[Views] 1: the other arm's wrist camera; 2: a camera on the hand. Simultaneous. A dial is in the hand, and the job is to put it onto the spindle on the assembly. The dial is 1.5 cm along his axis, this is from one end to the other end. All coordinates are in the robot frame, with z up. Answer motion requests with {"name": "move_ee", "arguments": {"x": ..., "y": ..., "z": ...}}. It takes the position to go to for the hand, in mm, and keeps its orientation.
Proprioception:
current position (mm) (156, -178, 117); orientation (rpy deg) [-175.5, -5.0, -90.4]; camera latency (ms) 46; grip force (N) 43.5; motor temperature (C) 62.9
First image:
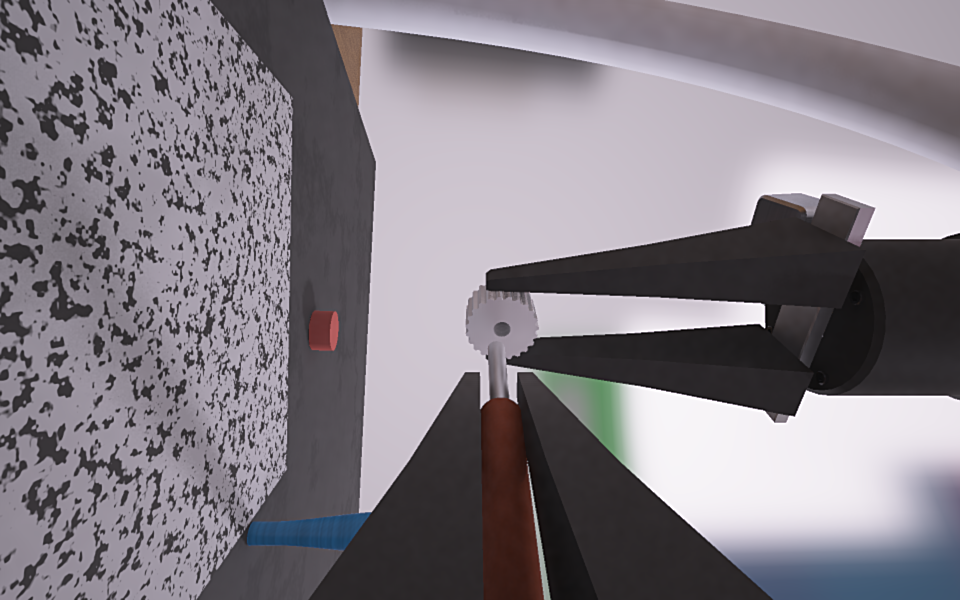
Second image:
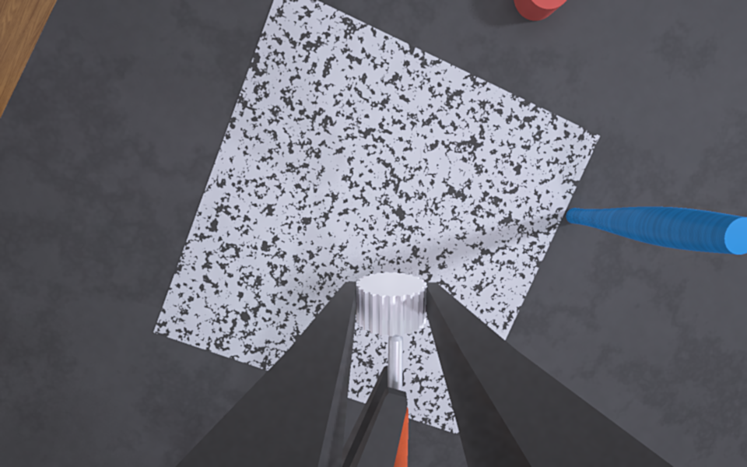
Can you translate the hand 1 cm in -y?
{"name": "move_ee", "arguments": {"x": 156, "y": -188, "z": 117}}

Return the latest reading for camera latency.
46 ms
